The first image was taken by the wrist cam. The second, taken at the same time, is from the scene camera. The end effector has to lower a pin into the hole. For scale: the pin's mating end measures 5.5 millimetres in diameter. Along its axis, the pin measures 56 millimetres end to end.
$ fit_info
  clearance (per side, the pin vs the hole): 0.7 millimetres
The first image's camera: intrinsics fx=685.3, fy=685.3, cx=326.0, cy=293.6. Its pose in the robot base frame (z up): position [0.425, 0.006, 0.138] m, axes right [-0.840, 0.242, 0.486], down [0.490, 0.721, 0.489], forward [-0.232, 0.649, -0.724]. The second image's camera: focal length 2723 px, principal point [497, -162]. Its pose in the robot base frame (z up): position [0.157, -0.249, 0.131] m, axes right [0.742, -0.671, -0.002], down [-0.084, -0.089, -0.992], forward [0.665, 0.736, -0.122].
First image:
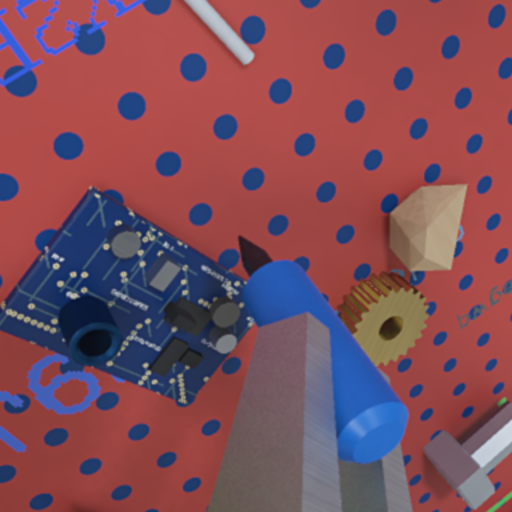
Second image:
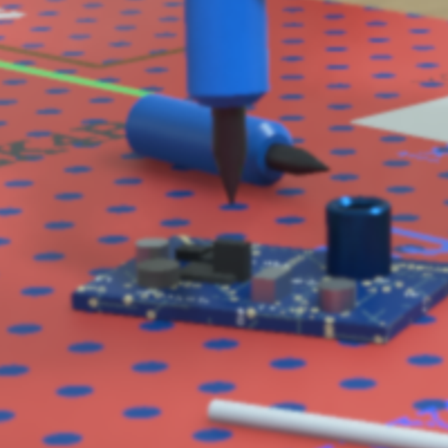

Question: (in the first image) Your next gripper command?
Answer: Tilt the pin's back end 4° to the right and 7° toward the viewer, pivoting on its leading end. Move the pin 36 mm to the left and 11 mm away from the viewer. Then slide it straight in.
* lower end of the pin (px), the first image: [239, 236]
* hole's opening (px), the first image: [96, 345]
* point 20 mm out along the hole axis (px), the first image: [122, 403]
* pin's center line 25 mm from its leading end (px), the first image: [291, 313]
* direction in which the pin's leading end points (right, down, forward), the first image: [-0.45, -0.60, 0.66]
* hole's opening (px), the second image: [358, 203]
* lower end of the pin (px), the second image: [231, 204]
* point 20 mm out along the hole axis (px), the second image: [357, 85]
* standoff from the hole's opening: 9 mm
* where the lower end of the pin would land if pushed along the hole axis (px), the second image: [232, 258]
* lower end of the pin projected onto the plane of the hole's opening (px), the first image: [223, 219]
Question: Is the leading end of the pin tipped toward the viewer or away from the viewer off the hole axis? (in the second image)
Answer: toward
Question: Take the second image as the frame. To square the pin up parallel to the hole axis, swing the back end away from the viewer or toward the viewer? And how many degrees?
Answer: 8° toward
